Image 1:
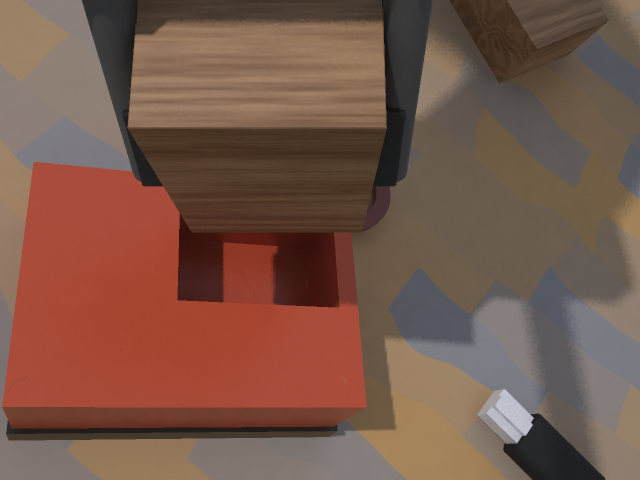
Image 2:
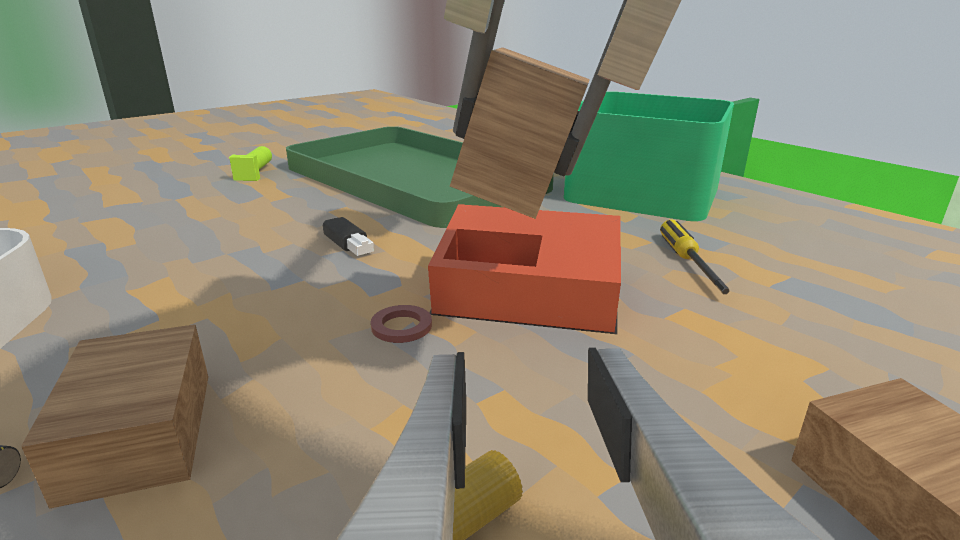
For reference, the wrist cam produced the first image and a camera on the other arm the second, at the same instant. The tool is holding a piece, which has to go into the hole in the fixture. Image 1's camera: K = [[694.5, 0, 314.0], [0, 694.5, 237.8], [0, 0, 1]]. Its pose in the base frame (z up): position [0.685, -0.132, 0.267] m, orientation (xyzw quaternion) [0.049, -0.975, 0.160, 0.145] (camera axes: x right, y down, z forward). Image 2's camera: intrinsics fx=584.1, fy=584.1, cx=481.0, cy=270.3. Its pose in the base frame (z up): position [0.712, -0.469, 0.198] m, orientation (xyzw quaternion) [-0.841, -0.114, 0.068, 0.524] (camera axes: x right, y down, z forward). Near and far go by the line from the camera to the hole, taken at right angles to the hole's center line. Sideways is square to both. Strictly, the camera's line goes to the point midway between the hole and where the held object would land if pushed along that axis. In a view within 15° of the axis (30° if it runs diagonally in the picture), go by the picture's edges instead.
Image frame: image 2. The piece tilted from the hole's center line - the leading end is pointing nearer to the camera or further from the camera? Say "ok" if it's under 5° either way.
Nearer

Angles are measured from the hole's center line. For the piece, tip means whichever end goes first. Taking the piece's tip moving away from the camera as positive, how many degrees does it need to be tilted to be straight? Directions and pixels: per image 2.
6°

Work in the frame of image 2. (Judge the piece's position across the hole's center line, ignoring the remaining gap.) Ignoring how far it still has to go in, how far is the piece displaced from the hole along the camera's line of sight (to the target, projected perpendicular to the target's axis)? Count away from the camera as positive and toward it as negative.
-6.1 mm

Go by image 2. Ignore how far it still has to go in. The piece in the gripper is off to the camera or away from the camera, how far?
To the camera, 6.1 mm.

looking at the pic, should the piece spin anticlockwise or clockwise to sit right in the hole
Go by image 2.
anticlockwise

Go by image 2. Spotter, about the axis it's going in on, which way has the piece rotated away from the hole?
Clockwise

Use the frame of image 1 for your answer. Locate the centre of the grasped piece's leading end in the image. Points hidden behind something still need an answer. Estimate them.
(277, 182)

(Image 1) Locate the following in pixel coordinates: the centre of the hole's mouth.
(259, 253)

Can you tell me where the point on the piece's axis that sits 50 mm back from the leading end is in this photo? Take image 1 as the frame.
(264, 91)

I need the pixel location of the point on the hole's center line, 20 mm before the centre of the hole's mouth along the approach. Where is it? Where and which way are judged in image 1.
(276, 224)

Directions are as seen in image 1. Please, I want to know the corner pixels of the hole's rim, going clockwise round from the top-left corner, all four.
(180, 198), (332, 212), (339, 307), (177, 300)

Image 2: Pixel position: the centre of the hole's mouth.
(494, 246)

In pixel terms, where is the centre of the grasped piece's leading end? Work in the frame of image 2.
(497, 194)

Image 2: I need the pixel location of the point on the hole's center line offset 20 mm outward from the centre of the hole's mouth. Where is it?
(493, 212)

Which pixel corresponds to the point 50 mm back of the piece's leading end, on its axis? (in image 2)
(532, 94)

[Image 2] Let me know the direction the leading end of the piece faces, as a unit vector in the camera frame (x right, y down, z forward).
[-0.30, 0.85, 0.44]

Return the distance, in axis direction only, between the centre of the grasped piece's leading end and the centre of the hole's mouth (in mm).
33.1 mm

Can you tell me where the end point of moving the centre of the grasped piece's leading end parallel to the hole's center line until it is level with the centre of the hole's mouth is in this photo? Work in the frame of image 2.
(497, 252)

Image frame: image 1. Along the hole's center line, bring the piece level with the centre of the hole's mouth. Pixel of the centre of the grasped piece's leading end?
(250, 235)
